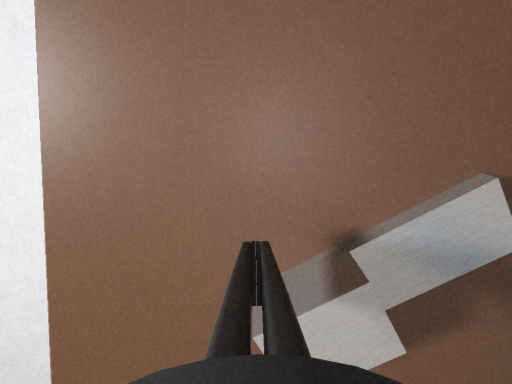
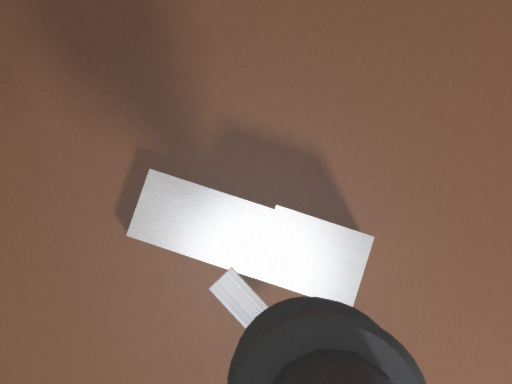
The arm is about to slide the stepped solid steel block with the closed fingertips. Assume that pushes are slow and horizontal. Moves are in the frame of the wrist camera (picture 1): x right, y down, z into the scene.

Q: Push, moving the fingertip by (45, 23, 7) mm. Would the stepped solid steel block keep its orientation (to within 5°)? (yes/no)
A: yes

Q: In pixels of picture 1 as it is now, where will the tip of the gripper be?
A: (347, 299)

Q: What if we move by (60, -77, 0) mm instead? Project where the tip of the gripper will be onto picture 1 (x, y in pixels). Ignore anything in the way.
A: (385, 89)

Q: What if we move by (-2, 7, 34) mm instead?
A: (251, 254)

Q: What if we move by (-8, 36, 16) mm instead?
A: (241, 318)
